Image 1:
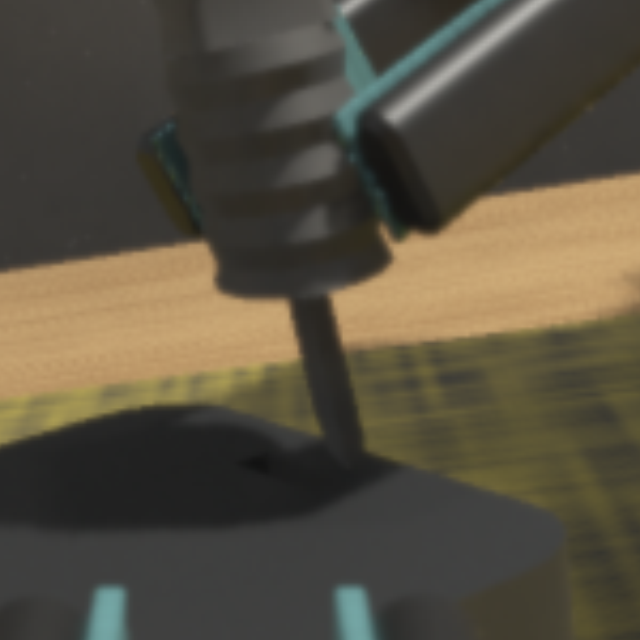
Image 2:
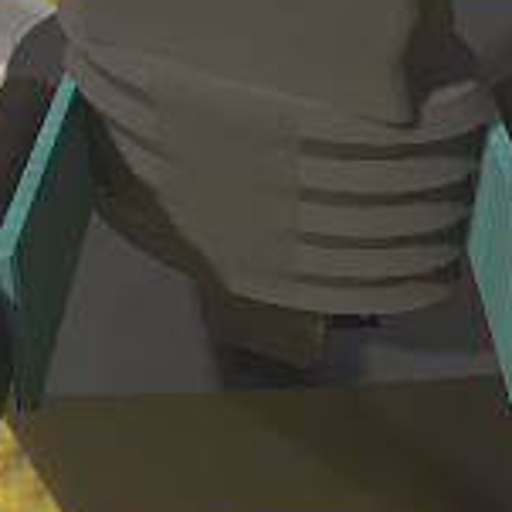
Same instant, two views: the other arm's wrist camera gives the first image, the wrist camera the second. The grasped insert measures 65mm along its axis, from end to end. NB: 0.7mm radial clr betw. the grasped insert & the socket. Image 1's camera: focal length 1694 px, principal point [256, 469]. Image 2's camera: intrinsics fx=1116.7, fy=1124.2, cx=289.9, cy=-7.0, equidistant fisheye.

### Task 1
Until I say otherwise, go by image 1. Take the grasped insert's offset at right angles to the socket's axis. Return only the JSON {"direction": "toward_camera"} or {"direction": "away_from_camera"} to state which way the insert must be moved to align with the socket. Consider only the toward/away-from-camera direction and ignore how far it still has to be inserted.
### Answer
{"direction": "away_from_camera"}
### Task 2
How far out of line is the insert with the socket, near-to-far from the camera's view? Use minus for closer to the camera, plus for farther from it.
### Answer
-1 mm
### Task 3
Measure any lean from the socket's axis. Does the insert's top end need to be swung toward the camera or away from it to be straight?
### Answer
The top end needs to be swung toward the camera.
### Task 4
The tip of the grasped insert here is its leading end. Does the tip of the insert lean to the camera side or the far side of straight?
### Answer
It leans to the camera side, by 3°.
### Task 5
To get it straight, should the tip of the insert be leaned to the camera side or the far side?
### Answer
Lean it 3° to the far side.
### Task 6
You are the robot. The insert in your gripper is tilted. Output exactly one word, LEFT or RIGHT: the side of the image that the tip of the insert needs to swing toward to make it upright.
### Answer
LEFT
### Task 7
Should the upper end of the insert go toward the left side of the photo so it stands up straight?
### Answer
No
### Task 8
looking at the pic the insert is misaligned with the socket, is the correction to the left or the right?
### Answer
to the left
